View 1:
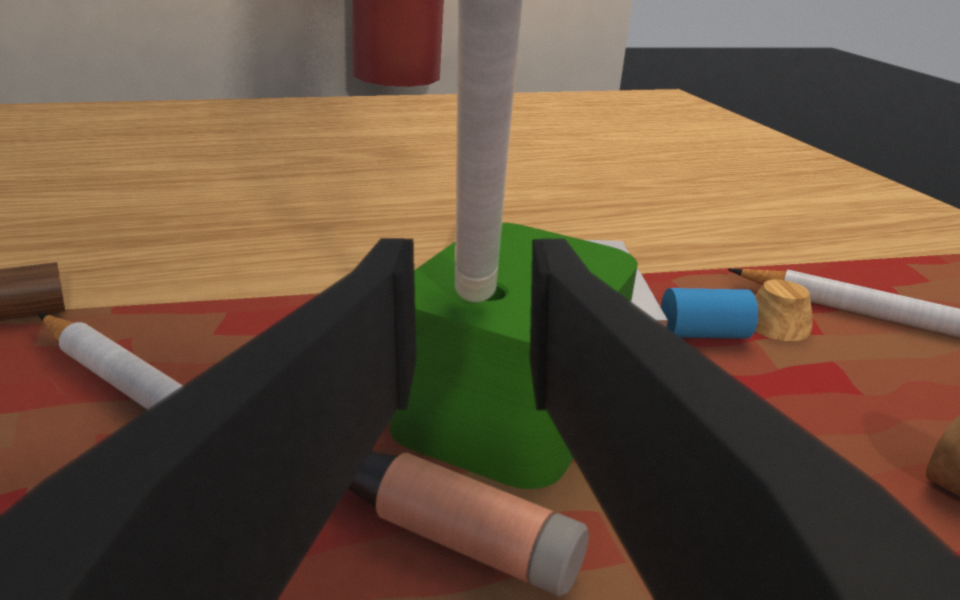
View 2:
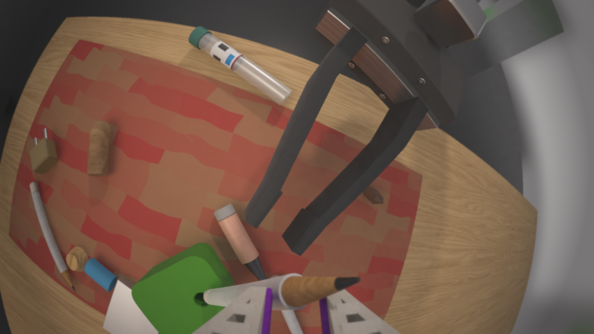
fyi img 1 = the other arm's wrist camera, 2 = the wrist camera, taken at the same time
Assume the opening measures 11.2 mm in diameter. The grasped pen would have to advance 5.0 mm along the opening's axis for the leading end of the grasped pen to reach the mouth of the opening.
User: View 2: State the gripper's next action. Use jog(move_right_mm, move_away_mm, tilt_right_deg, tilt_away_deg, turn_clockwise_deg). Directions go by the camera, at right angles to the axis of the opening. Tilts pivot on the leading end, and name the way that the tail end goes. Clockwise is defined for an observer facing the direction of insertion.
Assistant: jog(-5.6, 6.7, -12, 30, 0)
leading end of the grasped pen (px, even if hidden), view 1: (475, 286)
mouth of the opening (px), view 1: (485, 290)
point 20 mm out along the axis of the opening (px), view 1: (491, 221)
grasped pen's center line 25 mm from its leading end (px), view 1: (478, 229)
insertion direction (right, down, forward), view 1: [-0.07, 0.89, 0.45]
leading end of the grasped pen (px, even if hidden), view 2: (211, 296)
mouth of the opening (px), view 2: (202, 300)
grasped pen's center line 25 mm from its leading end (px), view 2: (221, 296)
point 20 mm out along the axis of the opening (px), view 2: (199, 313)
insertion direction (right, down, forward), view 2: [-0.31, 0.14, 0.94]
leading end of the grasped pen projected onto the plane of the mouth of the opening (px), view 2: (211, 293)
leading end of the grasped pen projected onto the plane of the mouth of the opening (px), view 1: (474, 303)
